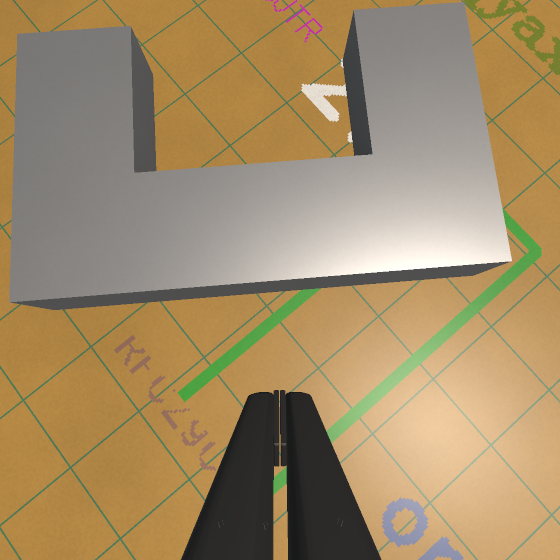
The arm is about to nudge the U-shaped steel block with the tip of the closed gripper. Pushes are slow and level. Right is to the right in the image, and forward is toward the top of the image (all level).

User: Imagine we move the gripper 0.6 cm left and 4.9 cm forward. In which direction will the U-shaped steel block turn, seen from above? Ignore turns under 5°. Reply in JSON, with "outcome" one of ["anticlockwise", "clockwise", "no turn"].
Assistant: {"outcome": "no turn"}

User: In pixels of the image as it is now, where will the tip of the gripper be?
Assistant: [258, 218]

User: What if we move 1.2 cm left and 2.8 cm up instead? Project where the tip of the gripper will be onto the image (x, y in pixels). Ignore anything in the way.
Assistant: [218, 420]

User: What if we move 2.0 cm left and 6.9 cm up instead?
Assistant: [49, 505]
